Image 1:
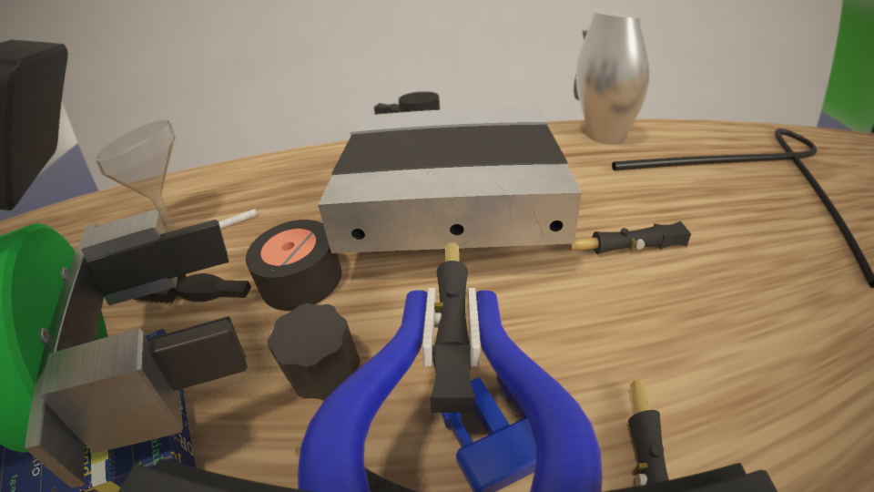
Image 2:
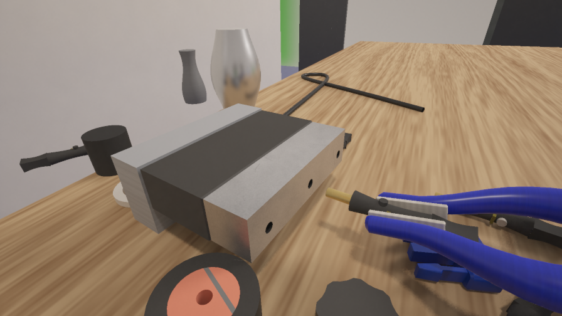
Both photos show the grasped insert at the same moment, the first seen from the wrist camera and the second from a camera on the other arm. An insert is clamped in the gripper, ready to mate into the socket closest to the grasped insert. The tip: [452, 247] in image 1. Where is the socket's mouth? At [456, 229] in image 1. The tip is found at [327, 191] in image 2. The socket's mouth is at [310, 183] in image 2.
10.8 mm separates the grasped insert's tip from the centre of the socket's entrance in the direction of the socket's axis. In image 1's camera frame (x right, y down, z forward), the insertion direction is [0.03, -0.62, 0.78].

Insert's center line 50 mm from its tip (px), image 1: [452, 361]
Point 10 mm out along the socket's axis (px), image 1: [457, 246]
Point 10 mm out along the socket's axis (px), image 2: [327, 189]
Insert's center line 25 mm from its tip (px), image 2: [376, 208]
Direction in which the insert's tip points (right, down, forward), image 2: [-0.84, -0.25, 0.48]
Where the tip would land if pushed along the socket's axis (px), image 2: [308, 185]
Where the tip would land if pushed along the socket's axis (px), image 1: [452, 230]
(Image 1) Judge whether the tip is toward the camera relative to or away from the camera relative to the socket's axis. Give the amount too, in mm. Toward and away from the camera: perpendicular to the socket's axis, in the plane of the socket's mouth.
0 mm
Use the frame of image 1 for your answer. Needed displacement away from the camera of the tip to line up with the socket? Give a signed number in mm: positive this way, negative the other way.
0
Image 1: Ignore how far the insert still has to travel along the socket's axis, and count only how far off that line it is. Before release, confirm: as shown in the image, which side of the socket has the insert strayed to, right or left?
Left
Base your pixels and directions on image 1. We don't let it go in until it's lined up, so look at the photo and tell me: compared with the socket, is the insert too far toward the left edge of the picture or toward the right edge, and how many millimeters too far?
Toward the left edge, 2 mm
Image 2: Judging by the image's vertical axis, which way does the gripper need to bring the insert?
Up
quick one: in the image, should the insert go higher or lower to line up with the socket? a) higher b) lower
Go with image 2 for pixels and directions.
a
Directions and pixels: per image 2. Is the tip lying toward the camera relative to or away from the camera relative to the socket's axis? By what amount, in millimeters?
Toward, 1 mm
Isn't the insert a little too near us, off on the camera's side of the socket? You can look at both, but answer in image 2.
Yes
